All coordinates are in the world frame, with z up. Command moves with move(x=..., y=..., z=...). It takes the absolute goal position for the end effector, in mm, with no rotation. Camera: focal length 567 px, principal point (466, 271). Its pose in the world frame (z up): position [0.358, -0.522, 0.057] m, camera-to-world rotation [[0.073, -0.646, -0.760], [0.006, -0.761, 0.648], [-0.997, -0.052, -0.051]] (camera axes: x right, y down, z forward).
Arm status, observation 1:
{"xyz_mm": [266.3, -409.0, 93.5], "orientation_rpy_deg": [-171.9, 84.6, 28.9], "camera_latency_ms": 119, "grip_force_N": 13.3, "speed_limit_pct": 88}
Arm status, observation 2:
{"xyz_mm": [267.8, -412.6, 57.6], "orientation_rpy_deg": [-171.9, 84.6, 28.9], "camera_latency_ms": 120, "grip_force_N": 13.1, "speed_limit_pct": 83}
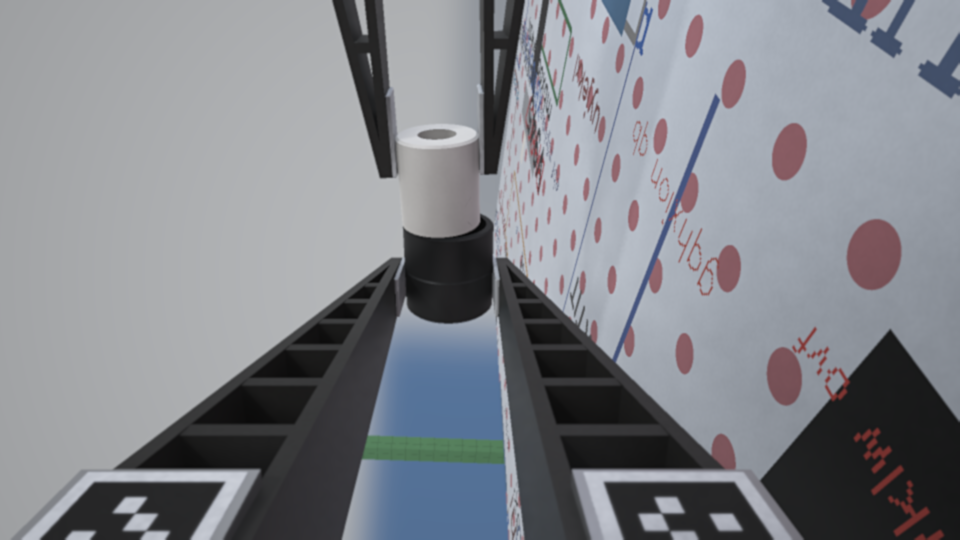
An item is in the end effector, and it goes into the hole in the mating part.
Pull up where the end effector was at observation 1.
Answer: [266.3, -409.0, 93.5]

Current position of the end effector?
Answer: [267.8, -412.6, 57.6]

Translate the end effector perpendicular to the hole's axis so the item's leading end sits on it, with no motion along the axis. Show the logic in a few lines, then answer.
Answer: Now at [267.8, -412.6, 57.6]
Move by [-1.2, 3.0, -1.8]
x: 267.8 - 1.2 = 266.6
y: -412.6 + 3.0 = -409.6
z: 57.6 - 1.8 = 55.8
Final answer: move(x=266.6, y=-409.6, z=55.8)
